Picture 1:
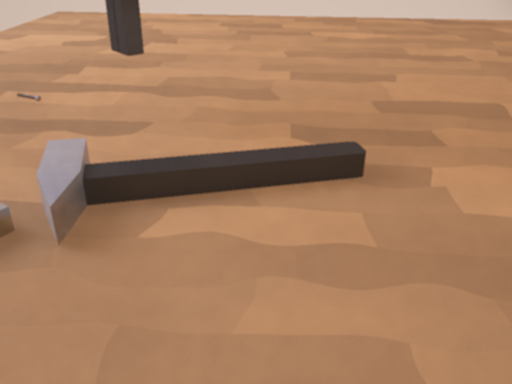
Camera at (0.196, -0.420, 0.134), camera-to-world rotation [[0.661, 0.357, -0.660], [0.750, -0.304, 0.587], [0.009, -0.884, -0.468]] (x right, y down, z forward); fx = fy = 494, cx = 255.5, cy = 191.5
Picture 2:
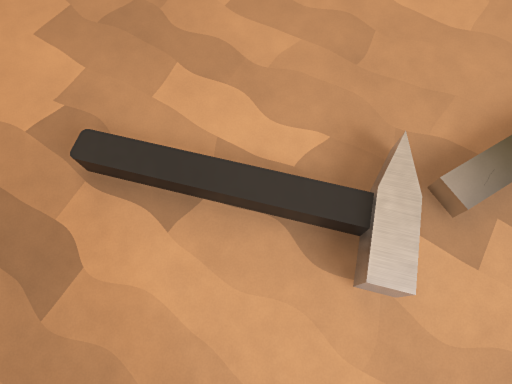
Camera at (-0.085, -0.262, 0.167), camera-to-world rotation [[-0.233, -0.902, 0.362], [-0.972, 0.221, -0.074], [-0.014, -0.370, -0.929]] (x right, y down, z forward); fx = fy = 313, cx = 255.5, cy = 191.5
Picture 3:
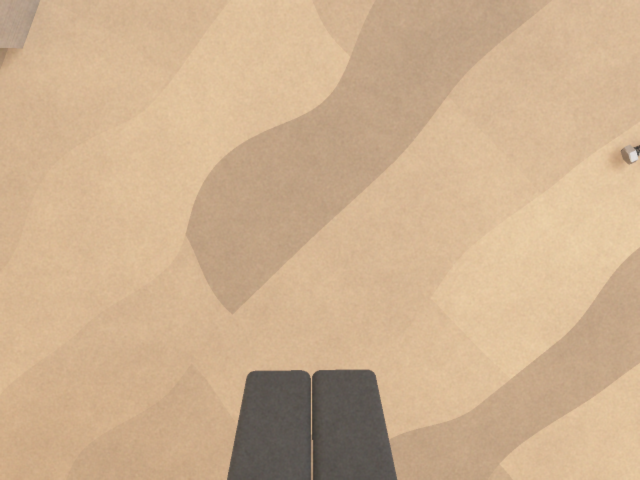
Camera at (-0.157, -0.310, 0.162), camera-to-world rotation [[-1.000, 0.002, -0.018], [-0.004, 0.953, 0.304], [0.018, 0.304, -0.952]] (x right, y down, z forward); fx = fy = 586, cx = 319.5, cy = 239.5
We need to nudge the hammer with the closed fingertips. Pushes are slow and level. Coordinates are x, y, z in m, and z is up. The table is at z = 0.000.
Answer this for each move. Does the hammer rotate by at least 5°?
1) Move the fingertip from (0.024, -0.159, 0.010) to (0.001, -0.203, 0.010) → No
